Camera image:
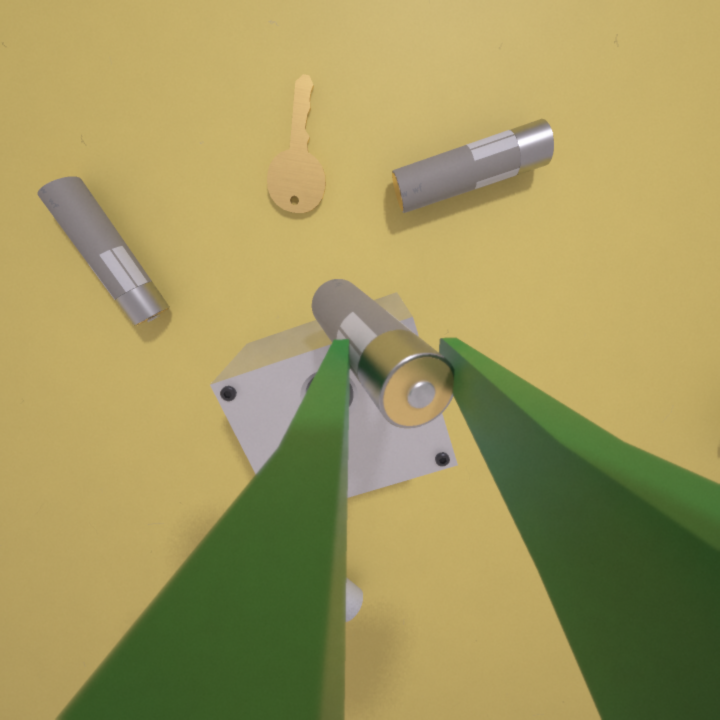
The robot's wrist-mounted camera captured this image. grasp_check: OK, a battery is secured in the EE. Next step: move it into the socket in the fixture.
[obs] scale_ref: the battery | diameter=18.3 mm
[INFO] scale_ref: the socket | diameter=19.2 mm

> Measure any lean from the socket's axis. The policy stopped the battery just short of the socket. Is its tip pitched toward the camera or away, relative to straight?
Its tip is pitched toward the camera.
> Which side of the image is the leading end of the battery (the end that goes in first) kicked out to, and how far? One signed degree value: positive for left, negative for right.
18.7°
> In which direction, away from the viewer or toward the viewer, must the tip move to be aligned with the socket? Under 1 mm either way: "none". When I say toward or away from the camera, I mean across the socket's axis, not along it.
away
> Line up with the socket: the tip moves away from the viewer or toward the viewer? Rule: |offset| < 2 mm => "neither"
away
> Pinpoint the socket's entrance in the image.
[329, 396]
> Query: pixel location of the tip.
[336, 304]
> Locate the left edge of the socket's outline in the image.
[304, 392]
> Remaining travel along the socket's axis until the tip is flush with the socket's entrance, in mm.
3 mm
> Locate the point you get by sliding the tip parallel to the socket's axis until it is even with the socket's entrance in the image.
[337, 302]
